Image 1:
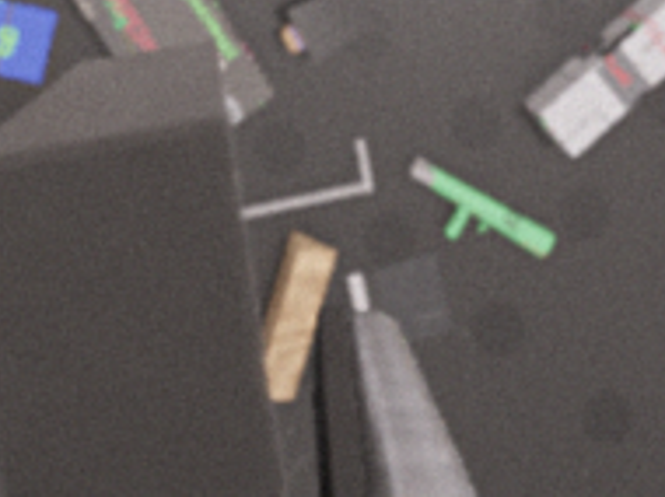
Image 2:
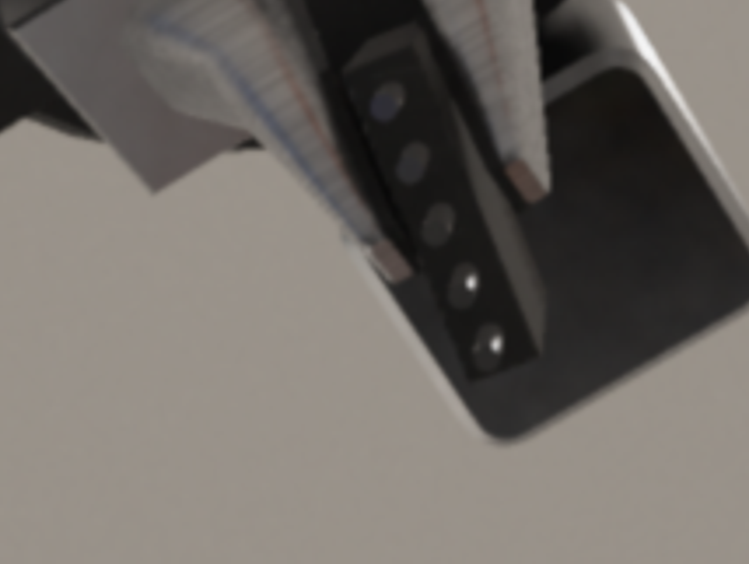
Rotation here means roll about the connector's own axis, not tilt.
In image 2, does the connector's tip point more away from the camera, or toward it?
toward
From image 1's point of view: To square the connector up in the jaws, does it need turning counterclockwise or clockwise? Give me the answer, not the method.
clockwise
